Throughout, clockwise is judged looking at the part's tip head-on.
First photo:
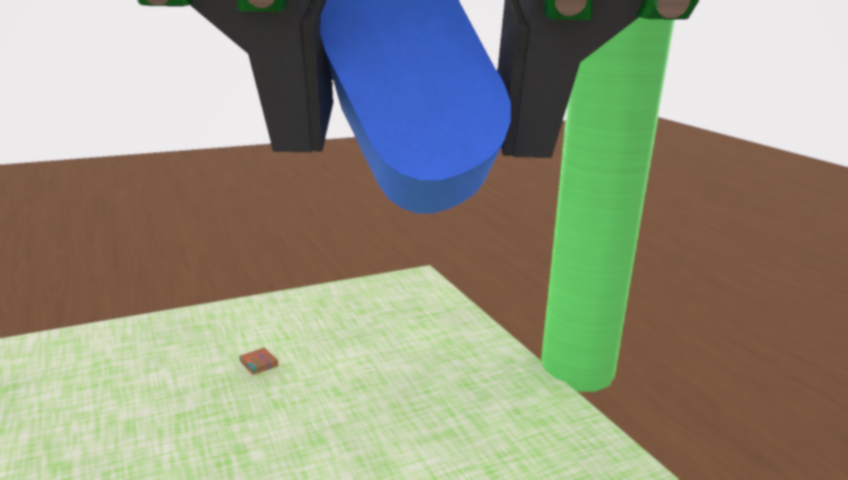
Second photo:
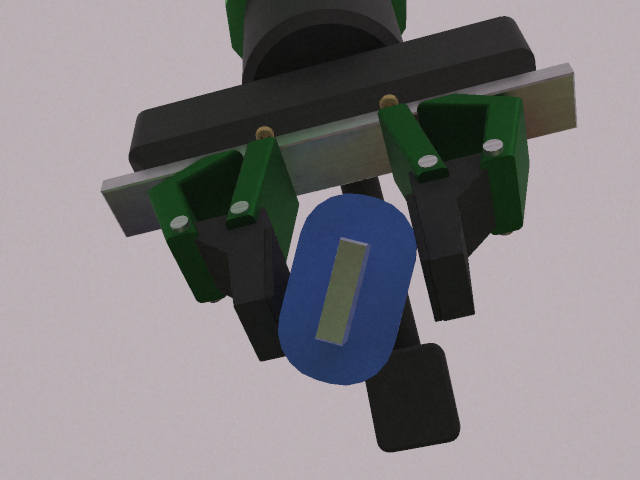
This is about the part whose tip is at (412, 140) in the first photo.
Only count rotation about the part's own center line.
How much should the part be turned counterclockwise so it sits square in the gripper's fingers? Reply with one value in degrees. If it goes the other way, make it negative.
27

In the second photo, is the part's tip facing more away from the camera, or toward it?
Toward

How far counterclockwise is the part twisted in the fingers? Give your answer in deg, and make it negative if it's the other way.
-27
